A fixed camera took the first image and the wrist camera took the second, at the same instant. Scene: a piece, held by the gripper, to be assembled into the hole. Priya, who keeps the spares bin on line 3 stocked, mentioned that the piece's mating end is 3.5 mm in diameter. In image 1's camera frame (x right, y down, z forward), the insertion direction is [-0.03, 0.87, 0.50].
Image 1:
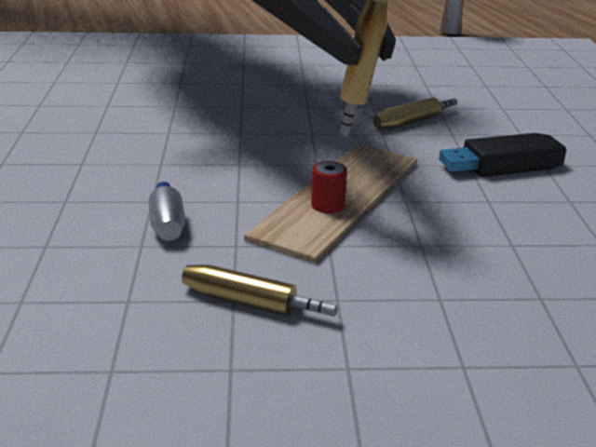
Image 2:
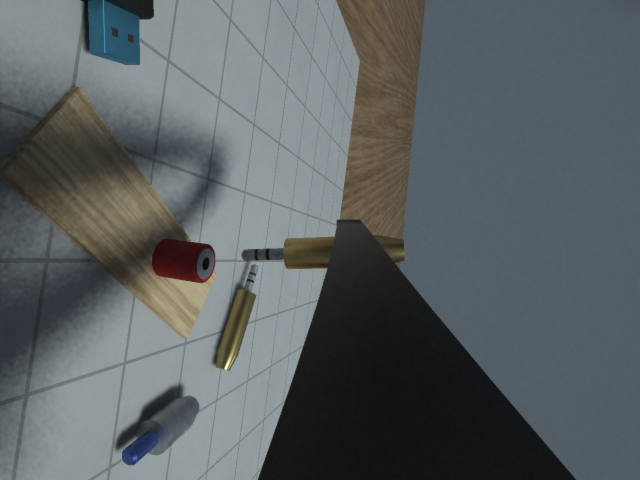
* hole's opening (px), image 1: (330, 168)
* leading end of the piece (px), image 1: (344, 134)
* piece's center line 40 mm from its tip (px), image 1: (371, 24)
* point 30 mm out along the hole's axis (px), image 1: (334, 86)
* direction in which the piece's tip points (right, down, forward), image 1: [-0.19, 0.80, 0.56]
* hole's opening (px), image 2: (205, 263)
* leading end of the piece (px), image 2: (243, 255)
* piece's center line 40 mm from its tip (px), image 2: (374, 251)
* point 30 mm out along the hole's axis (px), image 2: (295, 277)
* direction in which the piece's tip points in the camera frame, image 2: [-0.99, 0.04, 0.16]
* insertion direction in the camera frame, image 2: [-0.96, -0.11, 0.26]
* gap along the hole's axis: 13 mm
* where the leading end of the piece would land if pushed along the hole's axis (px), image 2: (206, 250)
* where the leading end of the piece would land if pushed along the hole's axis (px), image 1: (342, 167)
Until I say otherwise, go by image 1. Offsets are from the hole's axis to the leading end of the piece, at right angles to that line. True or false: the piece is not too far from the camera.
False
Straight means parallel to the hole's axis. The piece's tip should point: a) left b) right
b
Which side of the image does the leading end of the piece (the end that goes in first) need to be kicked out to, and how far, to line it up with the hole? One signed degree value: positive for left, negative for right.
-10°
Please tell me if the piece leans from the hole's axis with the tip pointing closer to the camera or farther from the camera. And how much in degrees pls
farther, 4°
